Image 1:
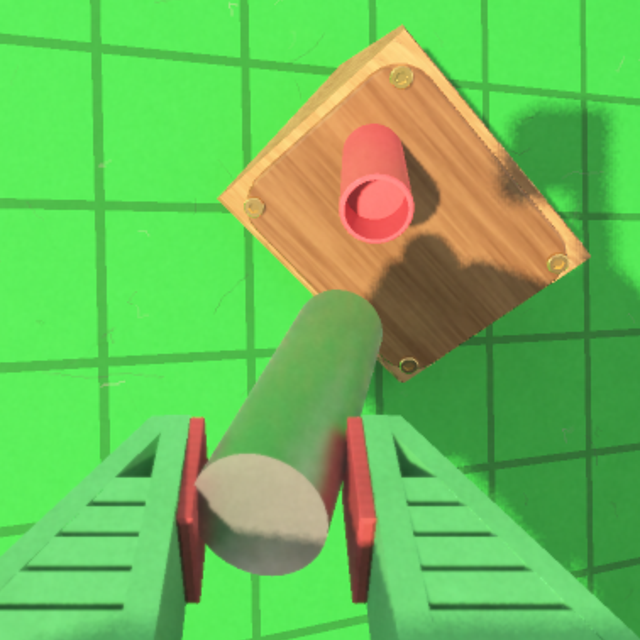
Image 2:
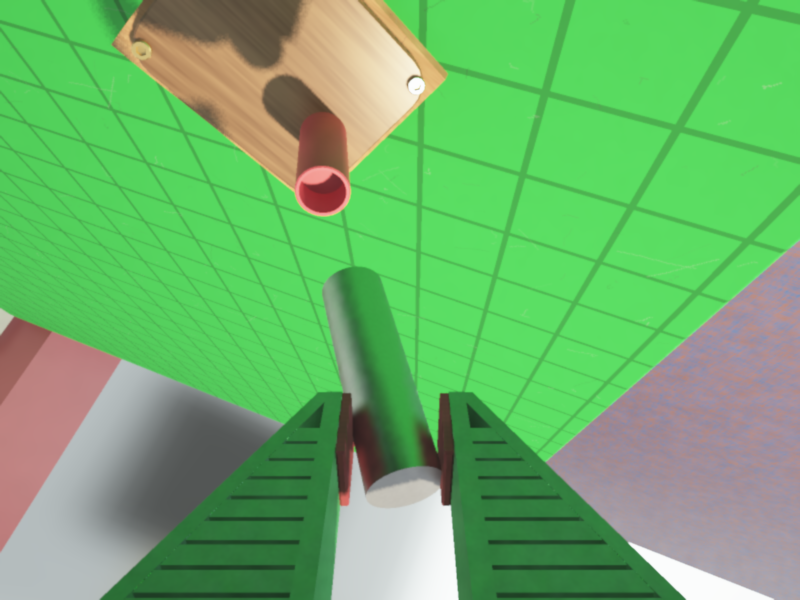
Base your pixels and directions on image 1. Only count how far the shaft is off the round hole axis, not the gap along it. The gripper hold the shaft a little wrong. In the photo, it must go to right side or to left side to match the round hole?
Right side
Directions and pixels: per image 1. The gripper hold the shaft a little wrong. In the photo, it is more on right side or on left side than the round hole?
Left side
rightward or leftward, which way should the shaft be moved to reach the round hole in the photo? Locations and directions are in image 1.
rightward
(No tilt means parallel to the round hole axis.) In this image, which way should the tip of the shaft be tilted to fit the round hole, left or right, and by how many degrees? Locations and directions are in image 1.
Left, 8 degrees
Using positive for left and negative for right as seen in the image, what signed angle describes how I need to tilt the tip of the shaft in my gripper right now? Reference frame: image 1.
8°
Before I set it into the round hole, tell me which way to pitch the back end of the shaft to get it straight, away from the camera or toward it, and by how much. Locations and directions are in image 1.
Away from the camera by 9°
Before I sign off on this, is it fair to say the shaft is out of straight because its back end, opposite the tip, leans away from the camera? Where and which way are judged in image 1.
No
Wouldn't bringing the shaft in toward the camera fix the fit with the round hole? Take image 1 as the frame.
Yes
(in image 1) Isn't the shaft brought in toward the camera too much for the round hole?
No
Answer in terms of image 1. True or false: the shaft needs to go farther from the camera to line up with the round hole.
False
